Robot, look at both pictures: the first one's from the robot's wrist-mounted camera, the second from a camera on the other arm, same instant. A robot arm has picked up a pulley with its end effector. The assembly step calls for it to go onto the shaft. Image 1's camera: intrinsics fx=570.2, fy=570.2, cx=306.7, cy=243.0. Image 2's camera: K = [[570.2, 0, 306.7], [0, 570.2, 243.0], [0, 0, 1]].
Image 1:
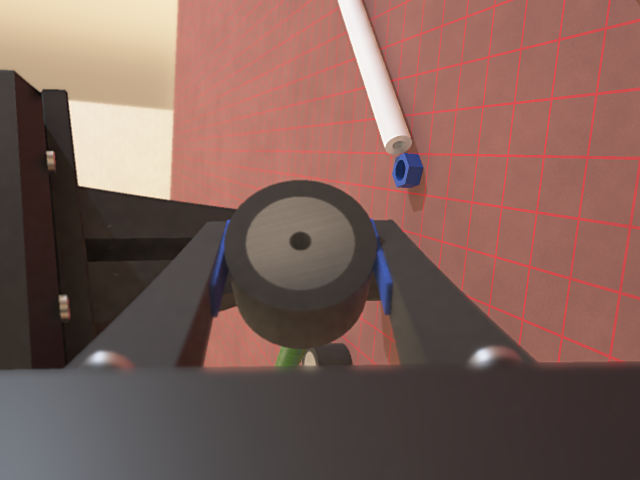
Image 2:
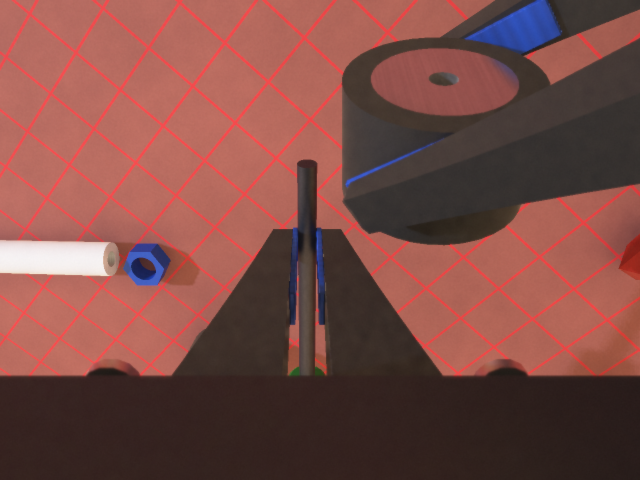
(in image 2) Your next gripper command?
Swing the pulley's rear end 9° away from the camera, pivoting on its leading end. Move the pulley 21.3 mm left and 15.8 mm away from the camera. Then push it straight on.

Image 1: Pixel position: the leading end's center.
(301, 287)

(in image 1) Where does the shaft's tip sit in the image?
(347, 210)

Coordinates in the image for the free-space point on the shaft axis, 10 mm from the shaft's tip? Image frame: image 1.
(357, 185)

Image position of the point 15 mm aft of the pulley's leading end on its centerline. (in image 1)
(300, 251)

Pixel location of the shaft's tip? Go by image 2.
(307, 163)

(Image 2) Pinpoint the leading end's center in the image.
(429, 189)

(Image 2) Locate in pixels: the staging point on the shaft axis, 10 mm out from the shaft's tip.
(307, 113)

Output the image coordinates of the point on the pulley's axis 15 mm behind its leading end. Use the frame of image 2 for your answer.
(440, 104)

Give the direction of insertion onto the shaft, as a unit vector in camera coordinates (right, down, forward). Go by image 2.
[0.00, 0.83, 0.56]

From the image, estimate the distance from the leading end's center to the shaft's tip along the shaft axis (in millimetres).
4.2 mm

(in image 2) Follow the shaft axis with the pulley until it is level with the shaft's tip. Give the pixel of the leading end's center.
(426, 212)

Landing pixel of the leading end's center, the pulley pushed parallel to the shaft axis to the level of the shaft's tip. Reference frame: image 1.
(298, 296)

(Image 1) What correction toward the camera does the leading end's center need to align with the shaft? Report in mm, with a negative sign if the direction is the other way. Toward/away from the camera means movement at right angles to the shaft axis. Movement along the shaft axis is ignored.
-26.3

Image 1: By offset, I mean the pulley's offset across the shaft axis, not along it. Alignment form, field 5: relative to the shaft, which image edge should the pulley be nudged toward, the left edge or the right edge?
Right edge

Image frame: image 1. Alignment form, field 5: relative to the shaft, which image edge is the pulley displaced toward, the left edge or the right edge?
Left edge
